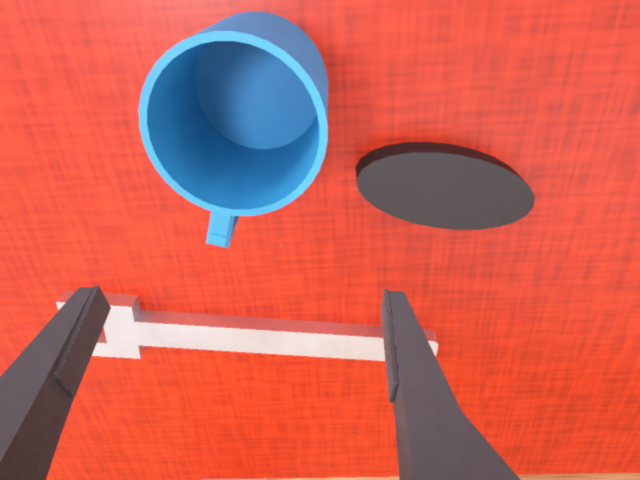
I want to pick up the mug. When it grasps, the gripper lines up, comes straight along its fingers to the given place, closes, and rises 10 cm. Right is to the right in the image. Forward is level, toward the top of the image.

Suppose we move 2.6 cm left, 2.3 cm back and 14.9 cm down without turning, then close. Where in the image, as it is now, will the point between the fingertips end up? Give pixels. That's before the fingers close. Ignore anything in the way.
(243, 166)

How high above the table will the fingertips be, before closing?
3.6 cm

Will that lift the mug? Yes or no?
Yes
